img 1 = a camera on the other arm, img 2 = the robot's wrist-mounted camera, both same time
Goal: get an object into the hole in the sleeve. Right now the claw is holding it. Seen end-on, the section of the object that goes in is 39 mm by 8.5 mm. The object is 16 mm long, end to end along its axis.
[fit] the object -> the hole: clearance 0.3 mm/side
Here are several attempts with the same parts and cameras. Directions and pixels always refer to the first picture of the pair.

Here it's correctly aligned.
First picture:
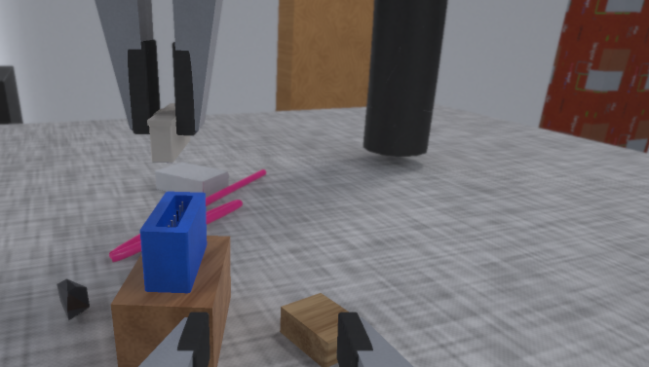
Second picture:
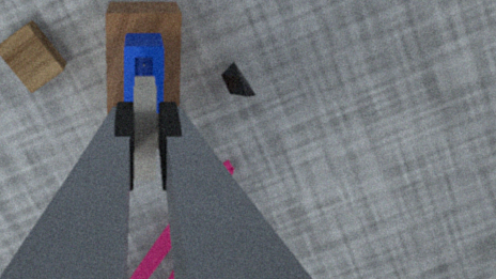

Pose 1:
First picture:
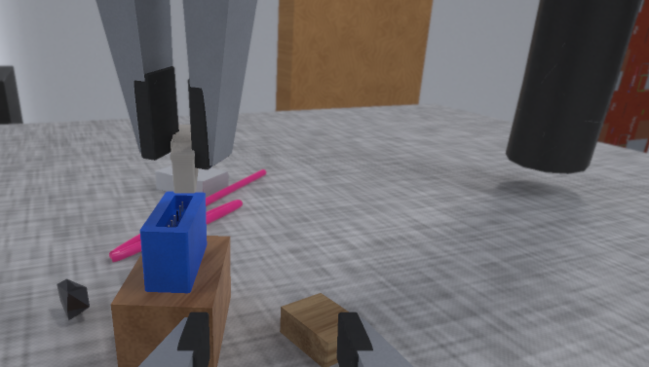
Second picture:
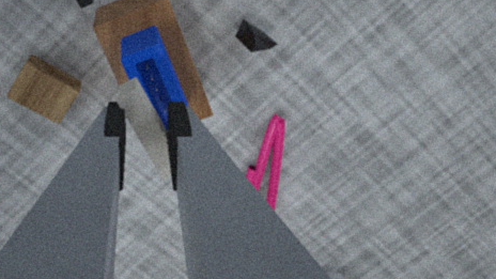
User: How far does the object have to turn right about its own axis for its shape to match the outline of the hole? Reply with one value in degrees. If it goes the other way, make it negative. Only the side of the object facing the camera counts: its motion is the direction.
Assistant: -6

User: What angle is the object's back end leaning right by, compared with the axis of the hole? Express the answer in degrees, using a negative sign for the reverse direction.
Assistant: -1

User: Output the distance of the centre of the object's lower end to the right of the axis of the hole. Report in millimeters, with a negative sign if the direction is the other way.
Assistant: 5.9

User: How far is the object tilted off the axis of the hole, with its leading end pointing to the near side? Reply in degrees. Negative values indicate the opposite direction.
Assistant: -5

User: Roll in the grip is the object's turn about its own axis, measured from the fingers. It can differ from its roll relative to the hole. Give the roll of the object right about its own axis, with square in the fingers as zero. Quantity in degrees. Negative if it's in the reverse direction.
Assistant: 28
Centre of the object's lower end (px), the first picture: (187, 175)

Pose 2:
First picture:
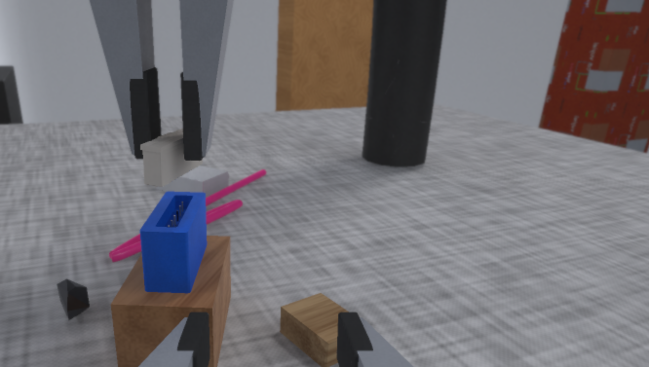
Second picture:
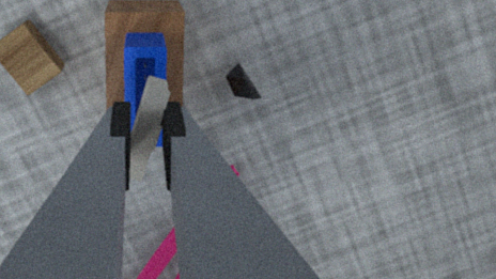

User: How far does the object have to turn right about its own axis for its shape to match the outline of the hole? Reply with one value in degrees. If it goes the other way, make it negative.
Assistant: 16

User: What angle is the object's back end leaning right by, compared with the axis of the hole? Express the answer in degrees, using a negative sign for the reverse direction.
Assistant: 2

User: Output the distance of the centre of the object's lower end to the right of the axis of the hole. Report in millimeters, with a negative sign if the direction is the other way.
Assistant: 0.7

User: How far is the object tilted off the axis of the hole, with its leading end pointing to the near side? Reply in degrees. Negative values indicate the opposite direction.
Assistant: 0

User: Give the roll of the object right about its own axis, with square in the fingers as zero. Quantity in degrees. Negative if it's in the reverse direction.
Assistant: -16
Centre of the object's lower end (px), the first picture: (175, 173)

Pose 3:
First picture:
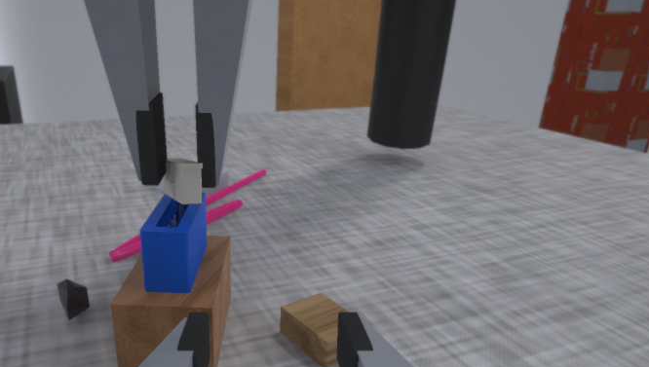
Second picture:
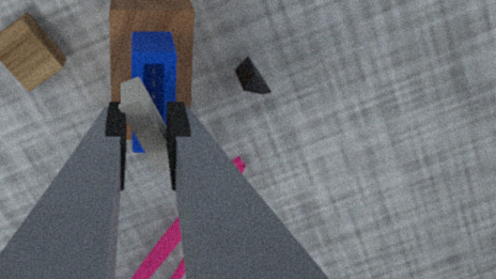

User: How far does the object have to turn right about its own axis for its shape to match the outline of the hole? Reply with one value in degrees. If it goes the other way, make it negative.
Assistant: -24

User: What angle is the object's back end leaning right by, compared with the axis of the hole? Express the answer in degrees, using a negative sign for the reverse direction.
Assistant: 1

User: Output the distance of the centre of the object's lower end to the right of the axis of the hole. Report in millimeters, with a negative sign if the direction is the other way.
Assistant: 2.8

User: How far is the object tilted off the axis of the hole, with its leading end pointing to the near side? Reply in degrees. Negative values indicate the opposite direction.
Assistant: 12

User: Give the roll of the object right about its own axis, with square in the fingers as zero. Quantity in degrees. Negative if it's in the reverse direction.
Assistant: 23
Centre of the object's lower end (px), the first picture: (181, 198)

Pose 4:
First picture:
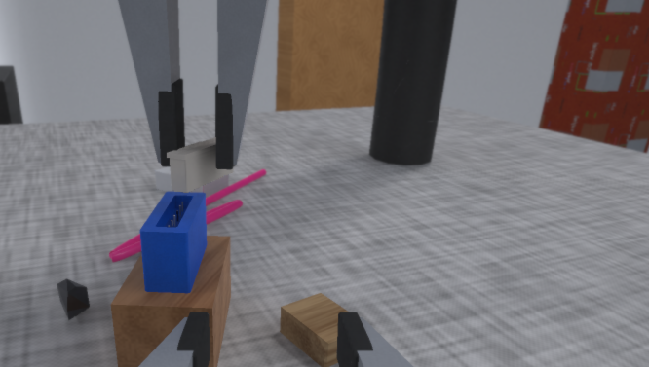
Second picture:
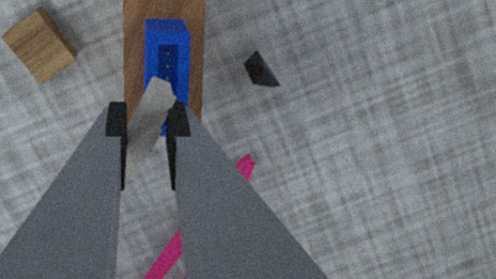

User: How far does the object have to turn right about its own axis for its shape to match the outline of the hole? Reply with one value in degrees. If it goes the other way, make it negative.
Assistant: 25

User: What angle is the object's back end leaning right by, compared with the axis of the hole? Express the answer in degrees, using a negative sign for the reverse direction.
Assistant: -1

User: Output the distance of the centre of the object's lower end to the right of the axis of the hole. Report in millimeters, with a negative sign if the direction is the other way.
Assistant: 13.3

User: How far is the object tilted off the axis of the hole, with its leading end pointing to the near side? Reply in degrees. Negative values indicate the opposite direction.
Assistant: 2

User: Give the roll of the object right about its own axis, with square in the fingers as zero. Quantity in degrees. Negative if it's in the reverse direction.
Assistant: -25
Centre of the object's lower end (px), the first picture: (204, 180)

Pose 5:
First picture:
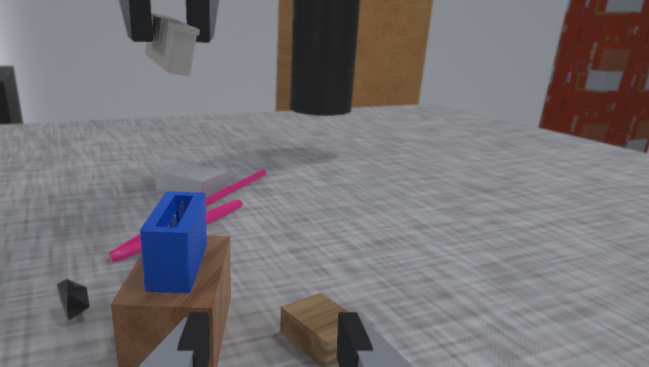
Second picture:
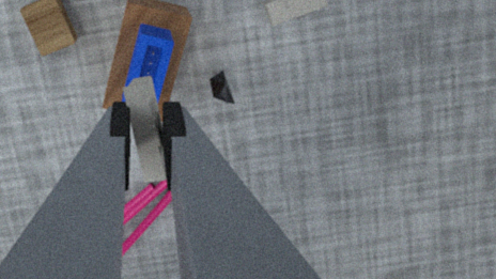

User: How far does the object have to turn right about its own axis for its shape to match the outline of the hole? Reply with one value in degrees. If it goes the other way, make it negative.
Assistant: -27

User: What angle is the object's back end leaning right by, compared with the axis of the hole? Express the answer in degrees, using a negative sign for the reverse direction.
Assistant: 12

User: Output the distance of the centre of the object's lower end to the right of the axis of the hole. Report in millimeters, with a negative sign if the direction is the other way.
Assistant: -0.9

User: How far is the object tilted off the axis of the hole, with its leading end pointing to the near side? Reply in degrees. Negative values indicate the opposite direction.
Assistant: -3

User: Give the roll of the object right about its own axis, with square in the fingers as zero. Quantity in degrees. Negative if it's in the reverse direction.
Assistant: 13
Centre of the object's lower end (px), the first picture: (165, 64)
